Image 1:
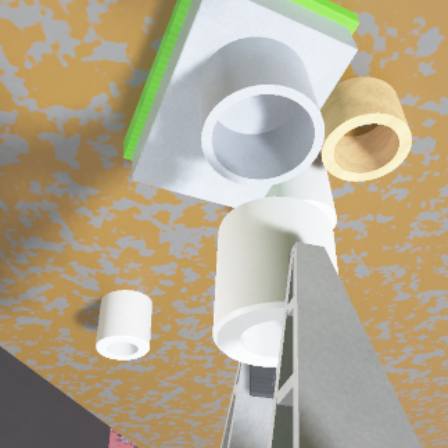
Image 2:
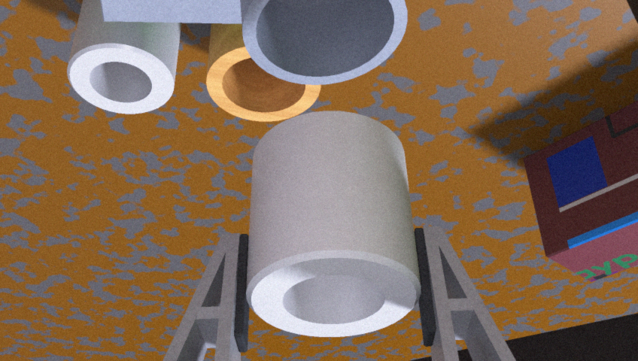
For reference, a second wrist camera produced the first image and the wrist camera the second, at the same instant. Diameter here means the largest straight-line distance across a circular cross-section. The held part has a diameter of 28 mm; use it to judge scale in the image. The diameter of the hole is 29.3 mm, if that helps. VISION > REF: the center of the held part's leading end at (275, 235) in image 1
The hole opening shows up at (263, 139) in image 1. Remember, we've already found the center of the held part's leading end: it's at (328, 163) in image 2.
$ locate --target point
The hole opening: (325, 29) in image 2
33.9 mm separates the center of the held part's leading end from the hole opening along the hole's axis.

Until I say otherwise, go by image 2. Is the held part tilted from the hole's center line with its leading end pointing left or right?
right
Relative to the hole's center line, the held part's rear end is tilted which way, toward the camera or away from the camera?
toward
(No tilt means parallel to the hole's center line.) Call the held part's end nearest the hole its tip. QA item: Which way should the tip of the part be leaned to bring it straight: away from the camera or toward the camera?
The tip should be leaned 5.4° toward the camera.
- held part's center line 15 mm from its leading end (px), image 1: (277, 287)
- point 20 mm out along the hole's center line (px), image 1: (272, 187)
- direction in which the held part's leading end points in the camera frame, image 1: [-0.02, -0.79, 0.61]
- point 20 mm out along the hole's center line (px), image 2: (337, 103)
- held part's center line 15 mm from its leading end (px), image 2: (331, 230)
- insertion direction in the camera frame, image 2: [-0.11, -0.83, 0.54]
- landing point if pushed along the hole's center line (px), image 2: (309, 31)
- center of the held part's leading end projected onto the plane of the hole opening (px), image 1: (260, 149)
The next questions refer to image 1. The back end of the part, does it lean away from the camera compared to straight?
Yes
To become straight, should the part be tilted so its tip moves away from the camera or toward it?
It should be tilted so its tip moves away from the camera.
